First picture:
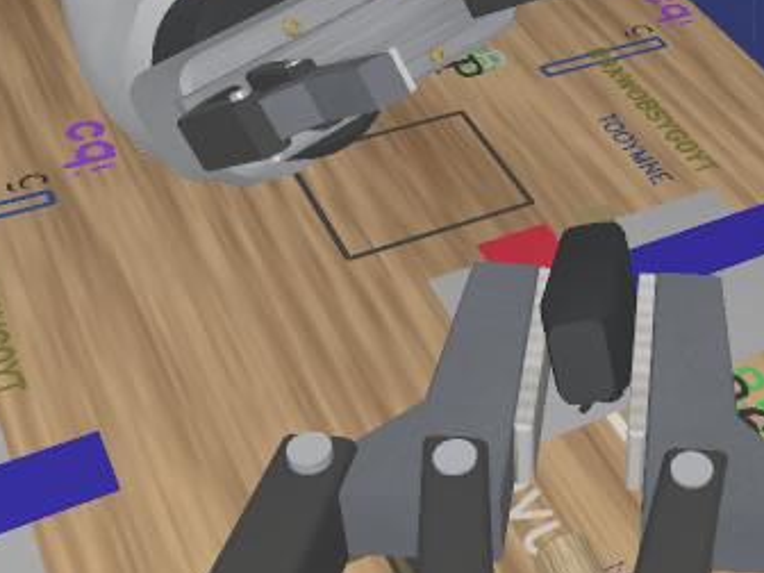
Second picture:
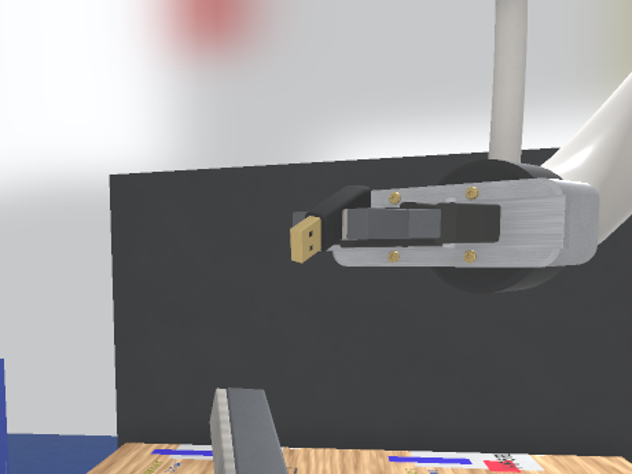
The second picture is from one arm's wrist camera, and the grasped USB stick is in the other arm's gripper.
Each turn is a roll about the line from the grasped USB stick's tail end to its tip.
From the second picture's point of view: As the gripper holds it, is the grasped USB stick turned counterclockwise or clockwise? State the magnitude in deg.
14° clockwise

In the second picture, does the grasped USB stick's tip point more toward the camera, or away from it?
toward

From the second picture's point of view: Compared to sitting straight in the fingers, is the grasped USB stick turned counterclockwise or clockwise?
clockwise
